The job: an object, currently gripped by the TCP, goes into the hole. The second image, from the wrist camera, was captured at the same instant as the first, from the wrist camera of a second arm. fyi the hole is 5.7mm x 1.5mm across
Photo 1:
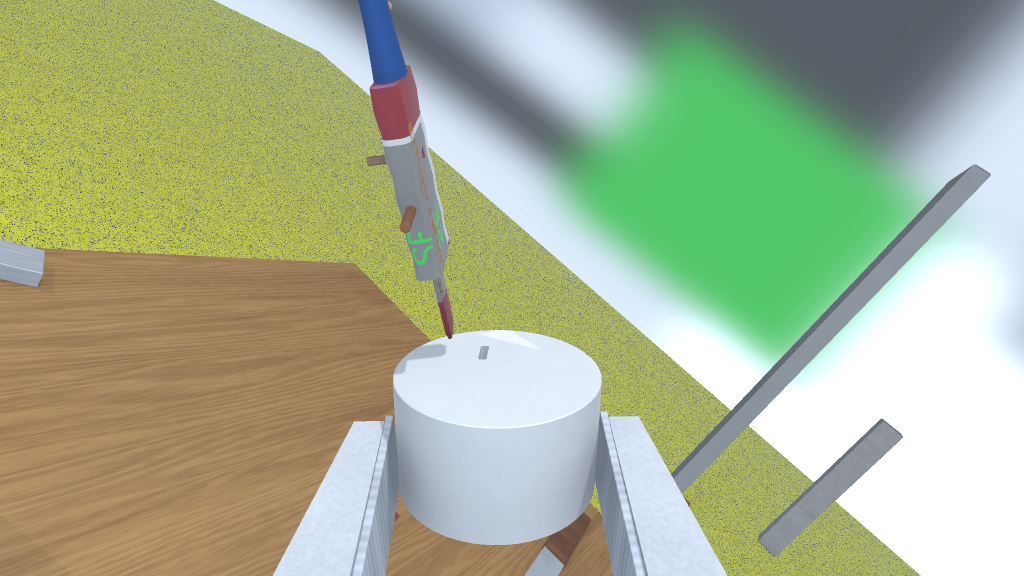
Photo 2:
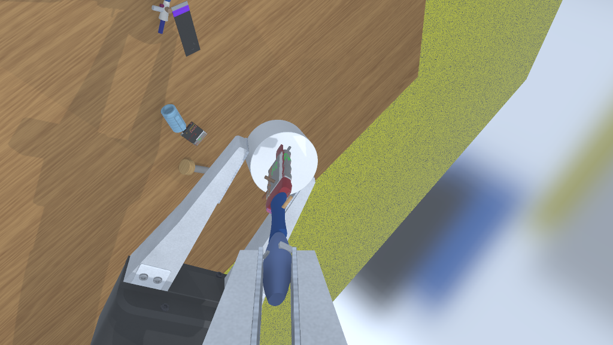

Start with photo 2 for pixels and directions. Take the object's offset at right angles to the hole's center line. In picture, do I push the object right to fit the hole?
Yes

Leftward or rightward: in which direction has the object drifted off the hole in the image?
Leftward

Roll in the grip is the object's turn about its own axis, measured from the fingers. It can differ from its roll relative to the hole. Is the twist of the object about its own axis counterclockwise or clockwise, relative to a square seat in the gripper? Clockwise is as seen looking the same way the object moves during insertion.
Clockwise

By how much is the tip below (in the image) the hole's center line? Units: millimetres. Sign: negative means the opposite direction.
-3.7

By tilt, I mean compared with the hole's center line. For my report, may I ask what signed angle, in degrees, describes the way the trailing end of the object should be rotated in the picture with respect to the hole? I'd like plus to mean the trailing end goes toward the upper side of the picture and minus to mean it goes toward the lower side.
+5.3°

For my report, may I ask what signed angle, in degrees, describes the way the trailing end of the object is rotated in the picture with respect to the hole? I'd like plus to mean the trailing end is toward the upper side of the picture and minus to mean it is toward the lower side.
-5.3°

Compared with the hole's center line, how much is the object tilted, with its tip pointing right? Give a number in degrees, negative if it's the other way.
13.5
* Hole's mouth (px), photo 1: (483, 352)
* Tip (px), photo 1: (451, 332)
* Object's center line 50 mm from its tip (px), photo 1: (381, 35)
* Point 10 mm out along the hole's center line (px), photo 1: (483, 299)
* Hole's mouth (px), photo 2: (287, 151)
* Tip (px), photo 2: (279, 147)
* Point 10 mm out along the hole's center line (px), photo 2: (292, 158)
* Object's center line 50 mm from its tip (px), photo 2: (278, 209)
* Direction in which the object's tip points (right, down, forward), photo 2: [-0.05, -0.51, 0.86]
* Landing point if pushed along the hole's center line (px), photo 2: (278, 144)
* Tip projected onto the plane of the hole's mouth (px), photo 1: (451, 350)

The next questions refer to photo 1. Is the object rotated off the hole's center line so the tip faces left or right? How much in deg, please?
Right, 9.6°
